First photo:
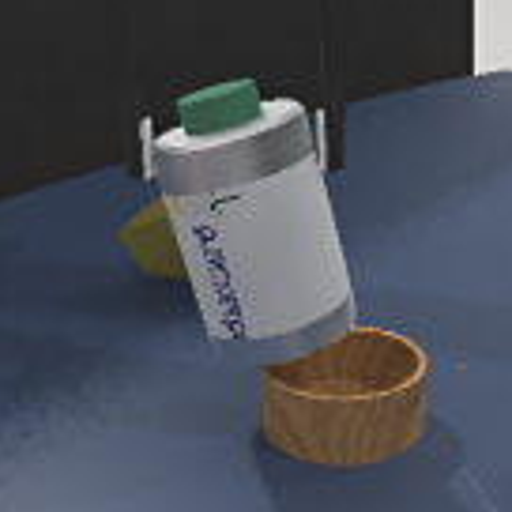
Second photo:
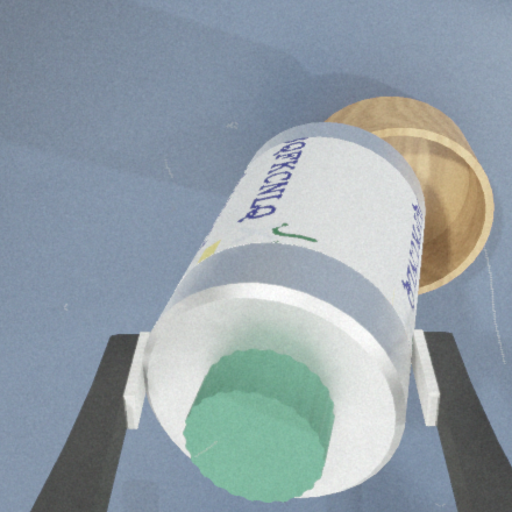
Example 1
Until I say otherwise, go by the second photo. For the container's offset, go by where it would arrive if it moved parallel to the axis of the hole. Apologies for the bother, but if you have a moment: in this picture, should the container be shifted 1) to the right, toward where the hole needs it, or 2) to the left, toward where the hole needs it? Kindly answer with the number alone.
1
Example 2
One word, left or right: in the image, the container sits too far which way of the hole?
left
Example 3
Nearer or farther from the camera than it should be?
nearer
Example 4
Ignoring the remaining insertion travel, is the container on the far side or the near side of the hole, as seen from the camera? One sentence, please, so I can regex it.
It is on the near side.
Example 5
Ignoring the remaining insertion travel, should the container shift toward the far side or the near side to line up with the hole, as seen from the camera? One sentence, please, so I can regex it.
It should shift toward the far side.
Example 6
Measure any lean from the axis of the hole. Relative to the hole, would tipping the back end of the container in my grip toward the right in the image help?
Yes
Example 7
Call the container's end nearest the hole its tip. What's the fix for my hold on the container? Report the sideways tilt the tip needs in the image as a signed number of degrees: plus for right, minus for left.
-13°
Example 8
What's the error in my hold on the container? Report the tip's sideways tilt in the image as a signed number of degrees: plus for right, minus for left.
13°
